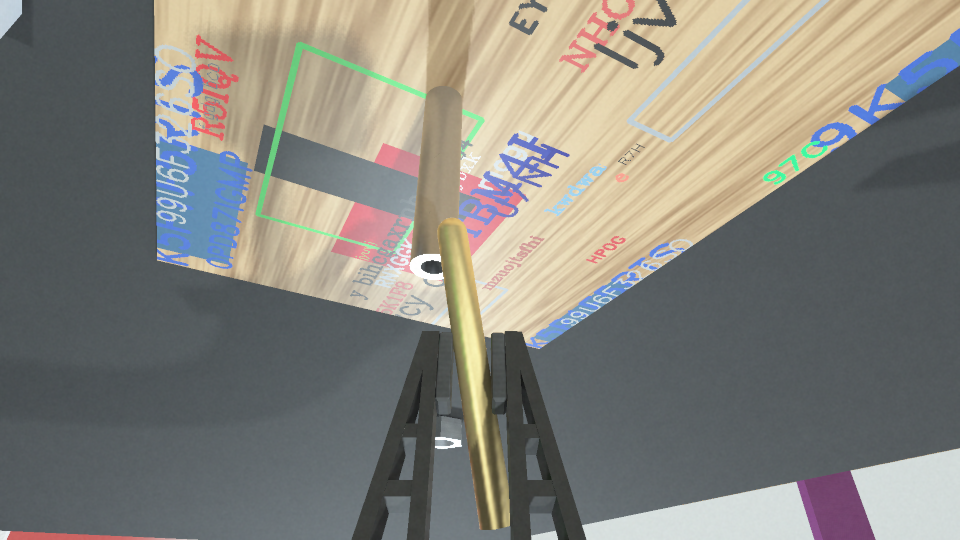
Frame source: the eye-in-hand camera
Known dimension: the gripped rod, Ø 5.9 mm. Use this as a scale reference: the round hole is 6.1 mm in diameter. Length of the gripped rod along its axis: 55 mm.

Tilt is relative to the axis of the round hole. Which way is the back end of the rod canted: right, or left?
It's canted right.
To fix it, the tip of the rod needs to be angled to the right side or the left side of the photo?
It needs to be angled to the right side.
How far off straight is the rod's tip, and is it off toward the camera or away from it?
15°, toward the camera
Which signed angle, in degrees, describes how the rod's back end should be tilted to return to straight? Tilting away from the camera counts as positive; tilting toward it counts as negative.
-15°
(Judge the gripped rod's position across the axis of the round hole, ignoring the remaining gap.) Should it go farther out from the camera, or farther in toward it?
Farther out from the camera, 24.3 mm.
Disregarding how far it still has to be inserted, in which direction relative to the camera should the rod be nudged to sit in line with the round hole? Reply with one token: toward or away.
away
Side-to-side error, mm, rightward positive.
3.0 mm
